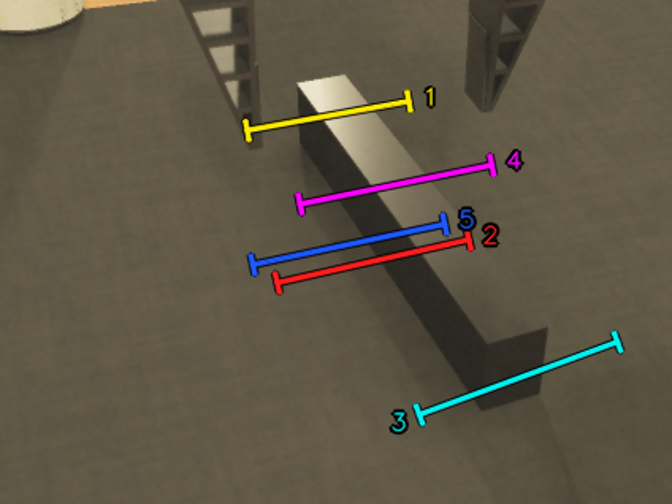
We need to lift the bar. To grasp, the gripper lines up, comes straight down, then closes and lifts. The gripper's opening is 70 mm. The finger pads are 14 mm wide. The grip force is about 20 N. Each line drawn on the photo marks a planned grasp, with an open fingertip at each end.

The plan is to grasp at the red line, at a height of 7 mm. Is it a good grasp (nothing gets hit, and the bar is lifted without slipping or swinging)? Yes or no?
Yes
